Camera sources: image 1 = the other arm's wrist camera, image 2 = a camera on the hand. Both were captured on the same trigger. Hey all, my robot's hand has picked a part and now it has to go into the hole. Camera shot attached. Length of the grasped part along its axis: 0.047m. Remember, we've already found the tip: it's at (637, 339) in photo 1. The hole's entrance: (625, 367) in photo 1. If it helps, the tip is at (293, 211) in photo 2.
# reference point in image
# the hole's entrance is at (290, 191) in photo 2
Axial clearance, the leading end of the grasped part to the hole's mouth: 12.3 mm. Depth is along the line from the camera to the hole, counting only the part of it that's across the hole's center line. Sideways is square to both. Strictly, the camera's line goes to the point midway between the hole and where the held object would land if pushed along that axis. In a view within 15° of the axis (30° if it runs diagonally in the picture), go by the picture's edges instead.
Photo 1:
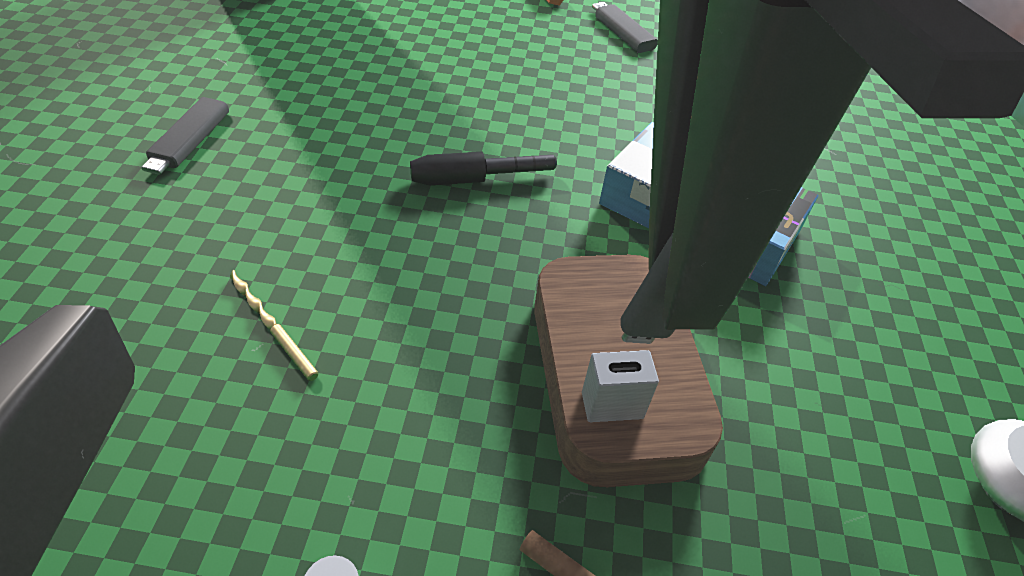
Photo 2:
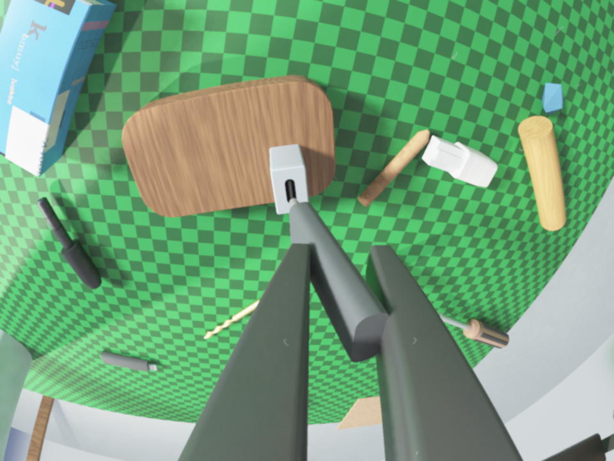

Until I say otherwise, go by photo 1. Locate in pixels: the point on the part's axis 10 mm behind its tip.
(649, 320)
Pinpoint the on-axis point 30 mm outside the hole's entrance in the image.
(649, 293)
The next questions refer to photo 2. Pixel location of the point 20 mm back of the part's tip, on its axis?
(317, 251)
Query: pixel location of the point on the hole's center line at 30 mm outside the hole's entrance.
(300, 254)
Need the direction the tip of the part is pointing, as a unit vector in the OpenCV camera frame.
[-0.31, -0.51, 0.80]
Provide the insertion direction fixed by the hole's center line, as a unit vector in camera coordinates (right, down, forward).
[-0.12, -0.60, 0.79]
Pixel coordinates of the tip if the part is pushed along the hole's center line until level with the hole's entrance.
(290, 189)
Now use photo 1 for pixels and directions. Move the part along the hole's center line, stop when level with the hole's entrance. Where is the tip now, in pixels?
(627, 366)
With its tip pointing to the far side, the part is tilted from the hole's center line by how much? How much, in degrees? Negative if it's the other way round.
9
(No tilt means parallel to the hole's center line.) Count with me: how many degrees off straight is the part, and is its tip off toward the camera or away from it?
9 degrees, away from the camera.
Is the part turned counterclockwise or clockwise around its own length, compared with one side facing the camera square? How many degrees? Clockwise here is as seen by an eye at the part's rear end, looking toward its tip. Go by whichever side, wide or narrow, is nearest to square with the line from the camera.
counterclockwise, 35 degrees
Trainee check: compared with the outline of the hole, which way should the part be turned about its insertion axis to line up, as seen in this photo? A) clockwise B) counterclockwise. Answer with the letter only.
B
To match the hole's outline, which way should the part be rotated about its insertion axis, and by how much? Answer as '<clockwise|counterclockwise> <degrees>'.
counterclockwise 5
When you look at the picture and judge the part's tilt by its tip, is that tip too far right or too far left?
The tip is too far left.
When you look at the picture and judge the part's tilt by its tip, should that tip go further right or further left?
The tip should go further right.
